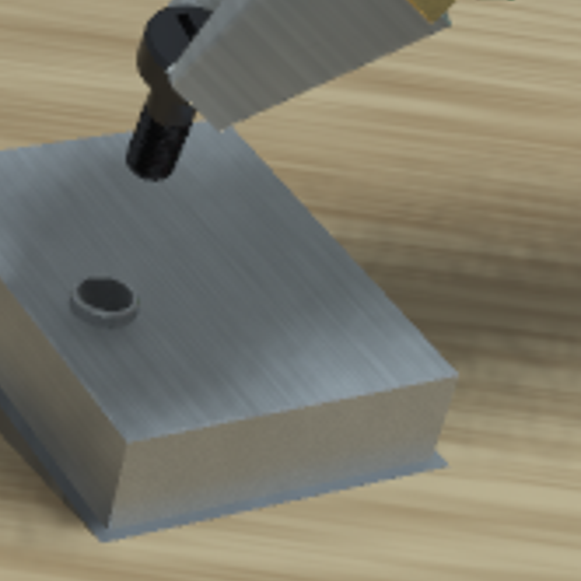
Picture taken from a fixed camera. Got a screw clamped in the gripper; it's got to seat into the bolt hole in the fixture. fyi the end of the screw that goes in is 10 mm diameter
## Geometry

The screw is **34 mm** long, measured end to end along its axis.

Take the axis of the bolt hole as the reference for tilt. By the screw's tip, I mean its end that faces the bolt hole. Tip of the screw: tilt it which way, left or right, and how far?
6° to the right
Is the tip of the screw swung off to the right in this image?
No.
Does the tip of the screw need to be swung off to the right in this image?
Yes.
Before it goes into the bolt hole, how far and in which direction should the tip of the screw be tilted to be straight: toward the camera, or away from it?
15° toward the camera
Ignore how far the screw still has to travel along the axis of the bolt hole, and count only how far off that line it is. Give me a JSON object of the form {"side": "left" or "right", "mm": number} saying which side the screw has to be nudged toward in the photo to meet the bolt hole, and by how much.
{"side": "left", "mm": 2.9}
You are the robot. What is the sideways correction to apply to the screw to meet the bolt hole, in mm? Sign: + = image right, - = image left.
-2.9 mm
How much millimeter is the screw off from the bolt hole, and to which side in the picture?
2.9 mm to the right
